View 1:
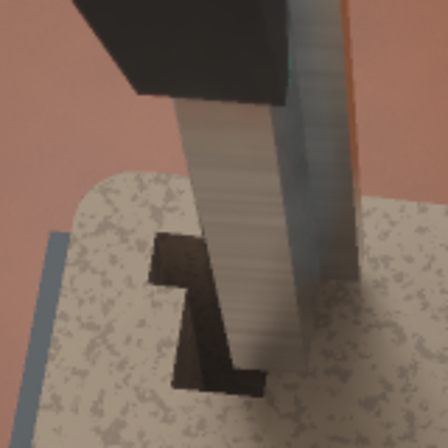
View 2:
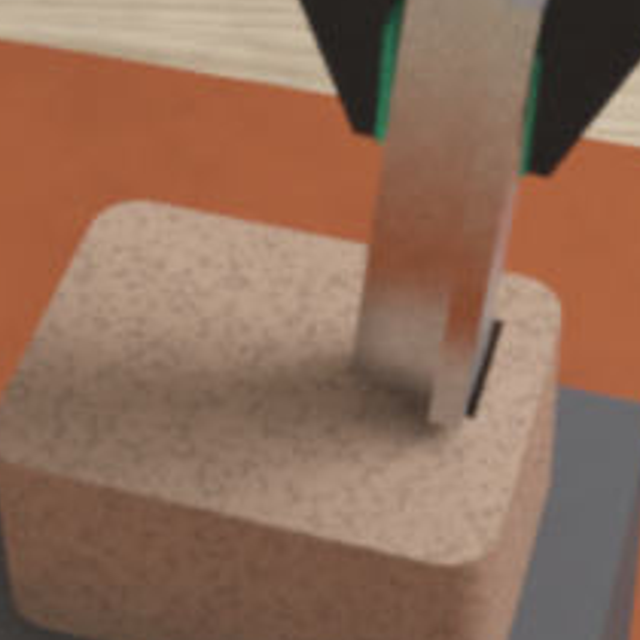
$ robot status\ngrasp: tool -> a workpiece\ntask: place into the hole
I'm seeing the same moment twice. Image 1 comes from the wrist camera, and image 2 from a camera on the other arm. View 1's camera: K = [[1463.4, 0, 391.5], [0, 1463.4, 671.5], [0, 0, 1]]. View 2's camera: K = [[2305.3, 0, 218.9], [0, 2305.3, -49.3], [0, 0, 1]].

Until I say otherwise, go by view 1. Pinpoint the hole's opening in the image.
(228, 315)
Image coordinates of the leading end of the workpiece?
(280, 306)
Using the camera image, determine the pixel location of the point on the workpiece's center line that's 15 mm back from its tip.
(266, 216)
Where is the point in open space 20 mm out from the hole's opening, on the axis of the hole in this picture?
(214, 214)
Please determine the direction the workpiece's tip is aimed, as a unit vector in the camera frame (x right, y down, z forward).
[0.02, 0.37, 0.93]
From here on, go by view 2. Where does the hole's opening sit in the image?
(423, 355)
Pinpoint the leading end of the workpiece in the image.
(414, 371)
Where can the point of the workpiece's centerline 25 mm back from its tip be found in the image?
(438, 238)
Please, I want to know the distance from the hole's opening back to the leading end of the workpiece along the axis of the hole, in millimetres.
3.1
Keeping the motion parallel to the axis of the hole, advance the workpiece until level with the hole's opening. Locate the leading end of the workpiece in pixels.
(414, 386)
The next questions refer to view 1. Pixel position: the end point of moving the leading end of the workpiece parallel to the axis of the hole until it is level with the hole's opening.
(281, 320)
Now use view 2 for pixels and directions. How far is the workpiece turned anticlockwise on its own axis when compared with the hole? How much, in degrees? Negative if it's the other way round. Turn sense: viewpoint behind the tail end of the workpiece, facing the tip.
0
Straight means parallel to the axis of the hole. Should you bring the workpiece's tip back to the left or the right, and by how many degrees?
The right, 7°
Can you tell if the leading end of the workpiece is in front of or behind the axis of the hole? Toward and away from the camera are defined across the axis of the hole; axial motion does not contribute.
in front
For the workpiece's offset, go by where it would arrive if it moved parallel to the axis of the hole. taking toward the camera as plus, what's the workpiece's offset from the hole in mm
+5.9 mm
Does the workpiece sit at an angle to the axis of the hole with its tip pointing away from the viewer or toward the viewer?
toward
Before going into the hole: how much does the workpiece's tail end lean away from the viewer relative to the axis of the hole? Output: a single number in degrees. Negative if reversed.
3
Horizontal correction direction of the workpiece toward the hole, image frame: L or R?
R
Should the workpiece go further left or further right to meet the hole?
right
